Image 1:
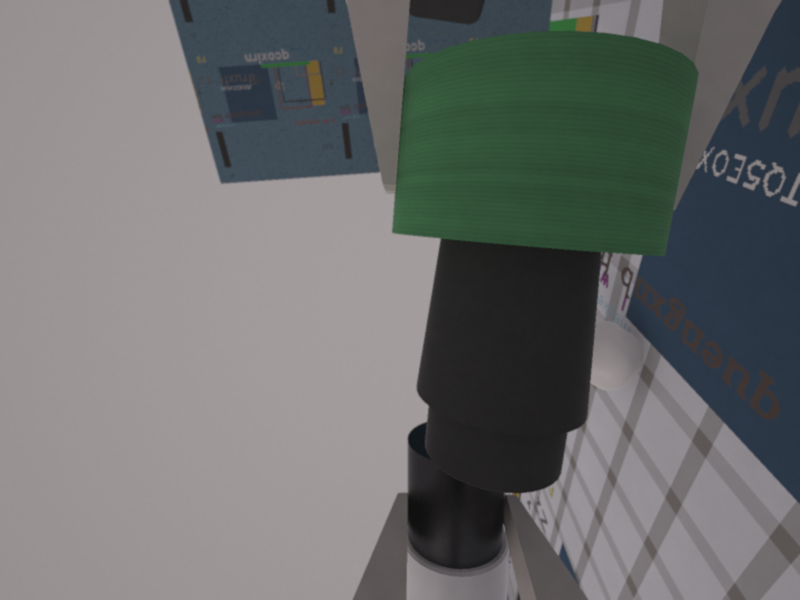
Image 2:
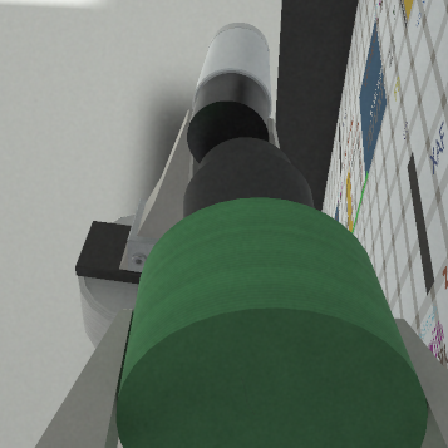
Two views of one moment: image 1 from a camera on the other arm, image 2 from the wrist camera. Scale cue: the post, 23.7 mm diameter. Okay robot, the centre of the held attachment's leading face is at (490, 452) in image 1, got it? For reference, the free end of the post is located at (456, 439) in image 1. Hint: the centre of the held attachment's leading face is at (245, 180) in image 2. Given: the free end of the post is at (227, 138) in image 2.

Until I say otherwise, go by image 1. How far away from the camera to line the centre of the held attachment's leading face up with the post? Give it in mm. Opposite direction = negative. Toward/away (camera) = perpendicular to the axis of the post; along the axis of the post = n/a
10.2

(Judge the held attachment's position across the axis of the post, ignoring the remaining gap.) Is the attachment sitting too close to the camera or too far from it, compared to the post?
Too close
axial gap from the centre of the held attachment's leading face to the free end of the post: 2.8 mm

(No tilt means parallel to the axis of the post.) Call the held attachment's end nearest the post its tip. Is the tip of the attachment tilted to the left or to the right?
The tip is tilted to the left.

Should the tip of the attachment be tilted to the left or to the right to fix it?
The tip should be tilted to the right.
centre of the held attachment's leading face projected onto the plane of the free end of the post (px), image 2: (245, 175)

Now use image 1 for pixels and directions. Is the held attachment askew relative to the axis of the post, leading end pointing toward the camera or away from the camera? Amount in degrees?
away, 1 degree
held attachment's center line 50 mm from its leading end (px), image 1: (521, 215)

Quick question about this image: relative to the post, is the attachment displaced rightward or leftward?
It's displaced rightward.
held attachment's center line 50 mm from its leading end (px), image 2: (258, 318)
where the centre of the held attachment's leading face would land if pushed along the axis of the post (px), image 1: (490, 464)
